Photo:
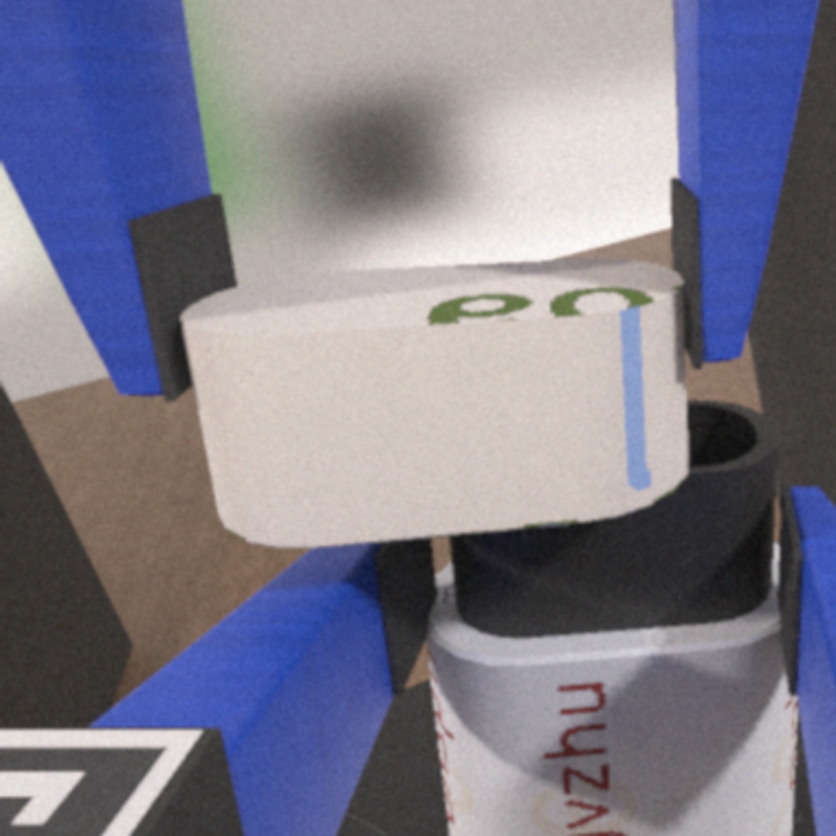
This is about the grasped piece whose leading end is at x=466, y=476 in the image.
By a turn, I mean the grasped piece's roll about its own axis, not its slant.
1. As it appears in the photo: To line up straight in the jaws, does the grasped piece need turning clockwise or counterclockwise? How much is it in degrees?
Clockwise, 1.8 deg

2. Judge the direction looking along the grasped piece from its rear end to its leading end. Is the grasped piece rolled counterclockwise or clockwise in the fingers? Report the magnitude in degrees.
Counterclockwise, 1.8 deg

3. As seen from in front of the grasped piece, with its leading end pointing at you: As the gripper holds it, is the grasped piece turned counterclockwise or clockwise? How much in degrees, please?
Clockwise, 1.8 deg
